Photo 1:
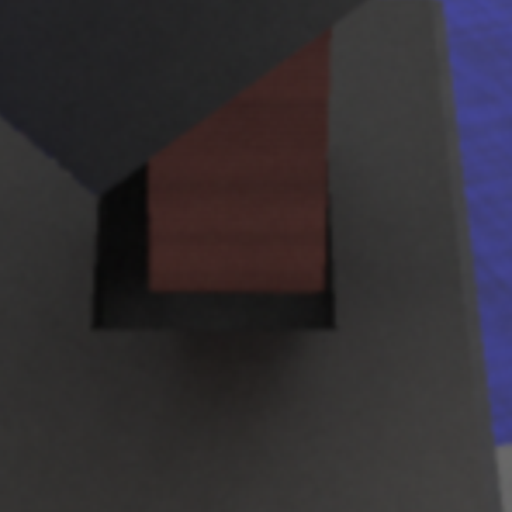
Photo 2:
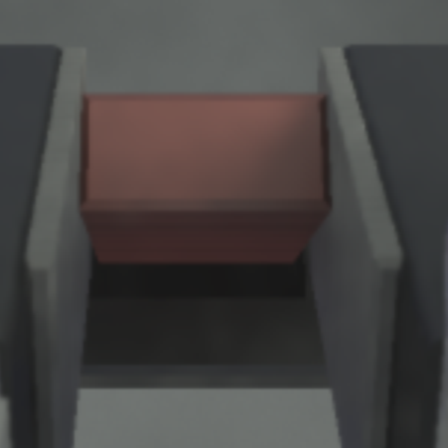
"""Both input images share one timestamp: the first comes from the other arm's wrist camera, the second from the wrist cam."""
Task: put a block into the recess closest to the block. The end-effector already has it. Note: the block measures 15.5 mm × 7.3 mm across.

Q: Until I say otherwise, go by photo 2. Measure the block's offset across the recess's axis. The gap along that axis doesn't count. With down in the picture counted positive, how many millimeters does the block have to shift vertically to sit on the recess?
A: 1.0 mm
